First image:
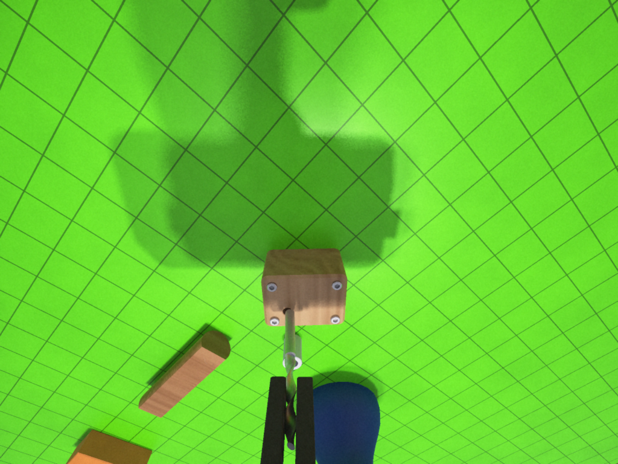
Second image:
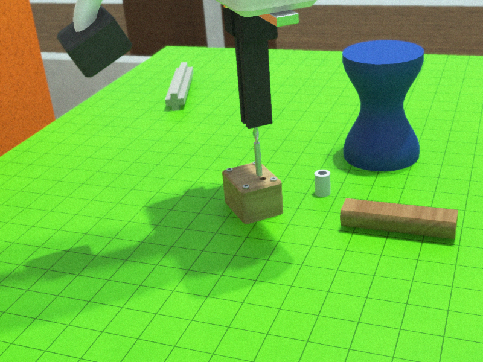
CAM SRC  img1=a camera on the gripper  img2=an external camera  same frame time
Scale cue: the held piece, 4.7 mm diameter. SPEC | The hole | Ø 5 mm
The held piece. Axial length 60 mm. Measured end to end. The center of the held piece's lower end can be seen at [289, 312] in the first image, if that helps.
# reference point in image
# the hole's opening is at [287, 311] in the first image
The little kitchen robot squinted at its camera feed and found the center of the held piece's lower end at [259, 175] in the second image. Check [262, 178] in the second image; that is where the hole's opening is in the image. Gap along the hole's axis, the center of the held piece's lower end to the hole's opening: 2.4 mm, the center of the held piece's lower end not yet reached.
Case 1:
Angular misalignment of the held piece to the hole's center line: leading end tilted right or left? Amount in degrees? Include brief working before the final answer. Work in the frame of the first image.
Leading end at [289, 312]
50 mm back along its center line: [290, 412]
If it were straight, that would be at [285, 412]
The difference has a component of 4.9 px right
At about 2.87 px/mm, that's 4.9 / 2.87 = 1.7 mm
Its back end leans asin(1.7 / 50) = 2° that way, so its leading end points left
Answer: left, 2°

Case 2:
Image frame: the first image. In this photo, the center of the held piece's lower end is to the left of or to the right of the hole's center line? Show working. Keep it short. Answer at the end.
Leading end at [289, 312], hole at [287, 311]
Gap along the axis ≈ 2.4 mm
Pushed straight in, it lands at [290, 308]
Its miss has a component of 2.5 px right
Scale that way ≈ 1.9 px/mm
Offset = 2.5 / 1.9 = 1.3 mm
Answer: right
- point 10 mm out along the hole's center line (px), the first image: [286, 326]
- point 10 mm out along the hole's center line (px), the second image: [261, 166]
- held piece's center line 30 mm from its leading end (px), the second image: [256, 138]
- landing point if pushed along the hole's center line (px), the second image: [259, 178]
